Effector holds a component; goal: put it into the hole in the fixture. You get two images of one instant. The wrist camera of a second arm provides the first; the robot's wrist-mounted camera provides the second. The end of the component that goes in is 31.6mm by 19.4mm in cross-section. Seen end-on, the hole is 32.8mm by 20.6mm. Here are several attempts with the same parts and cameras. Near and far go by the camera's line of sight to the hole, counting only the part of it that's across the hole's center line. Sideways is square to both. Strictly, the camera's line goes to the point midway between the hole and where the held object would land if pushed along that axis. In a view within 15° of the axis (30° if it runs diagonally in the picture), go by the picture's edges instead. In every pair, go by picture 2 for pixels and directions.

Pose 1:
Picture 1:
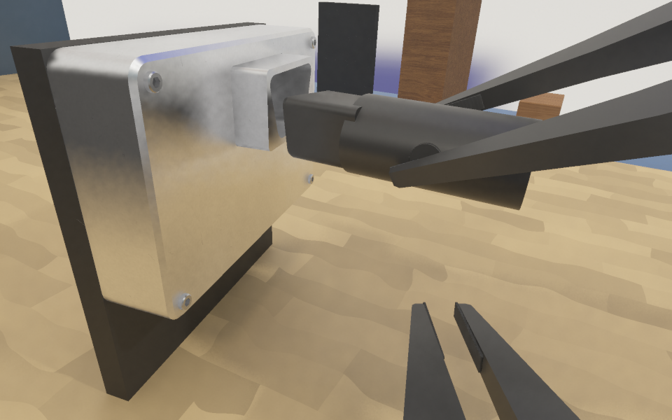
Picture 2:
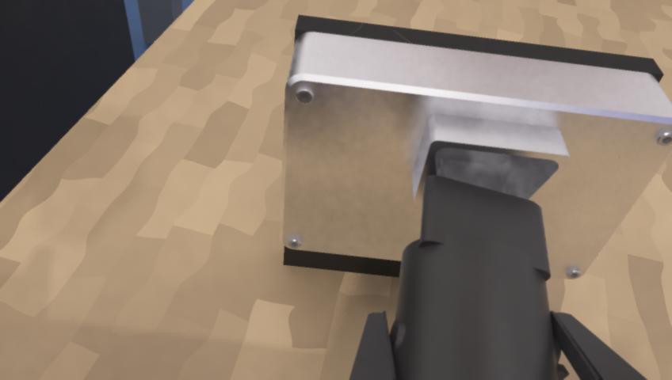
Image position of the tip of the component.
(471, 210)

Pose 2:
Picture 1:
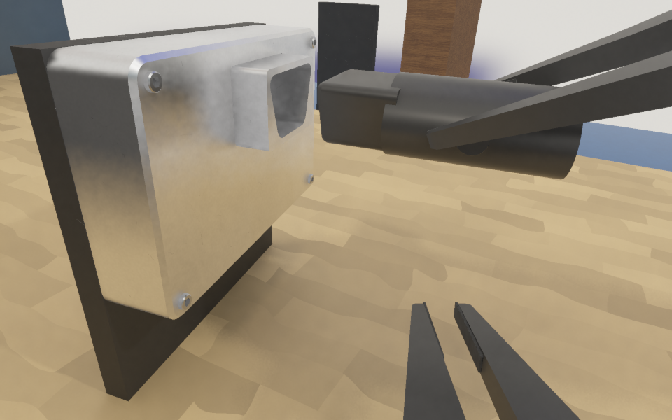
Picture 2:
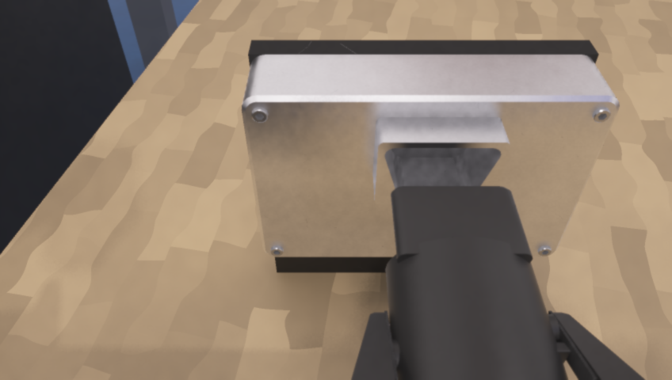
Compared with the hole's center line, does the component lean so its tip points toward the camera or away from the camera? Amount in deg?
0°
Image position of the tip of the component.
(446, 210)

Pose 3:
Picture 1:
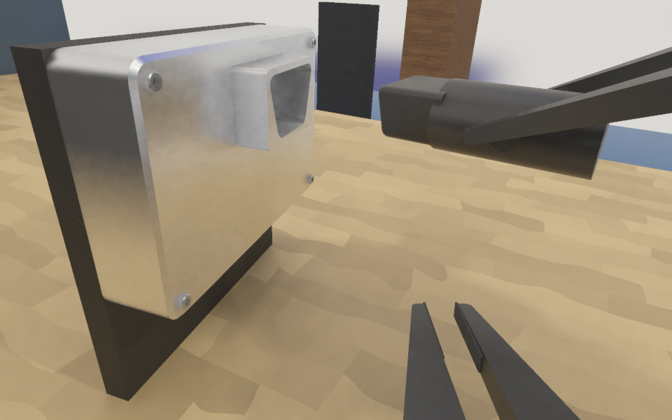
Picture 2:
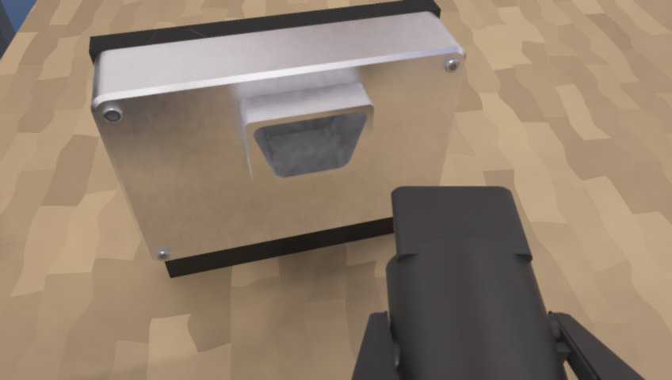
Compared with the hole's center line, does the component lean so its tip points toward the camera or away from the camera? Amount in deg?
Away, 7°
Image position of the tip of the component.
(446, 210)

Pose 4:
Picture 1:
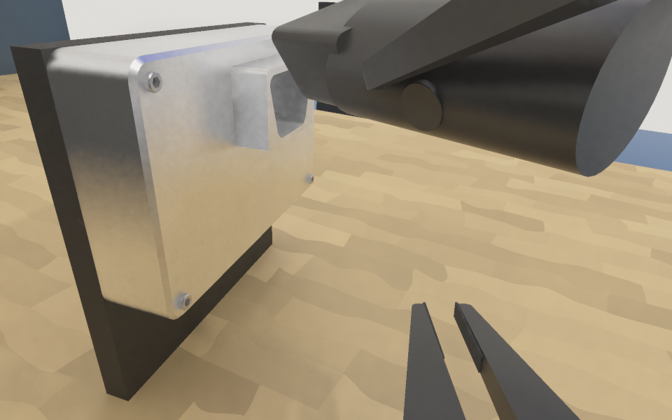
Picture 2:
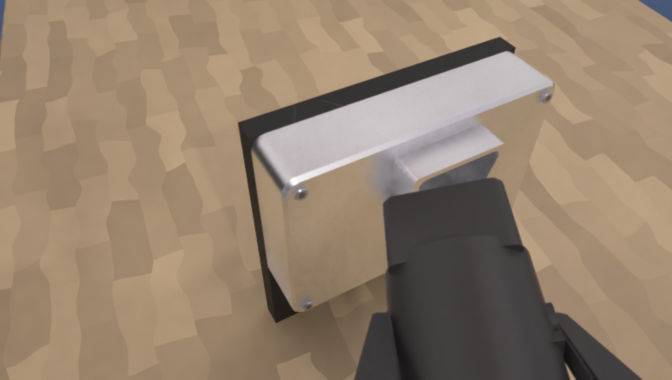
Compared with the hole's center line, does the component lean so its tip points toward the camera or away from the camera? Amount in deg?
Away, 20°
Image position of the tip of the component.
(444, 210)
